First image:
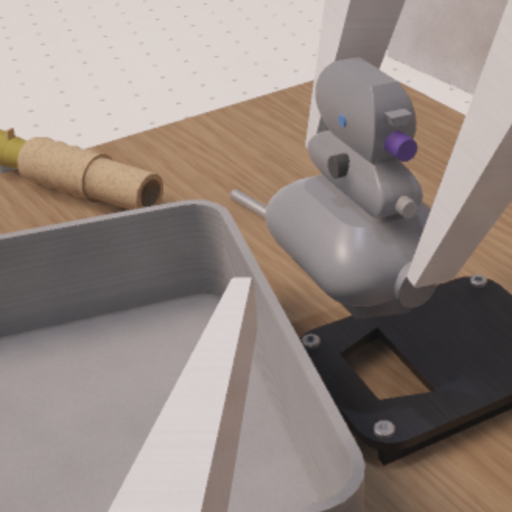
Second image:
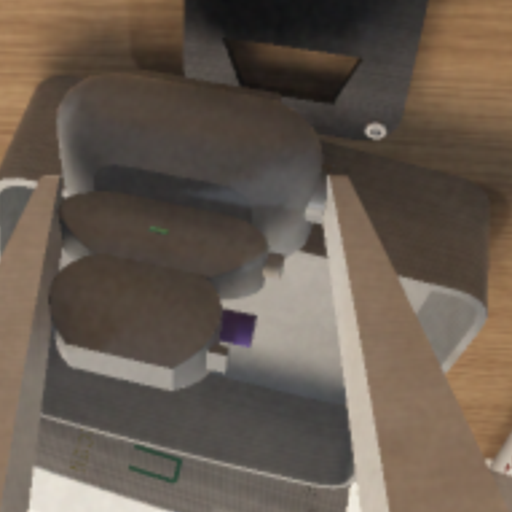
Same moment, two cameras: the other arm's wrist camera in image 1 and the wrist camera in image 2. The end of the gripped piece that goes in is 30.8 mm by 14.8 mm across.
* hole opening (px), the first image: (382, 366)
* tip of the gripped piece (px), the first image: (359, 293)
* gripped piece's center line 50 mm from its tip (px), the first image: (363, 130)
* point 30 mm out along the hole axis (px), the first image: (385, 278)
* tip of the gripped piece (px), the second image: (210, 105)
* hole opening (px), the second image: (289, 73)
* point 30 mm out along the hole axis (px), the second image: (268, 173)
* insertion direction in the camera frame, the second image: [0.21, -0.72, 0.66]
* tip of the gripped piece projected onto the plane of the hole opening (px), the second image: (223, 59)
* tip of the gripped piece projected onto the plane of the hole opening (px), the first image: (359, 334)

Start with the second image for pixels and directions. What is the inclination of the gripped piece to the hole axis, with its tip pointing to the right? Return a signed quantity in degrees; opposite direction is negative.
2

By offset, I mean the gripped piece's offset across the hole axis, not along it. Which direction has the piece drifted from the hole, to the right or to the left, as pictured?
It has drifted to the left.

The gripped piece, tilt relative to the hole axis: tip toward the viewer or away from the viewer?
away

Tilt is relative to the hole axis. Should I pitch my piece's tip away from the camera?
No.
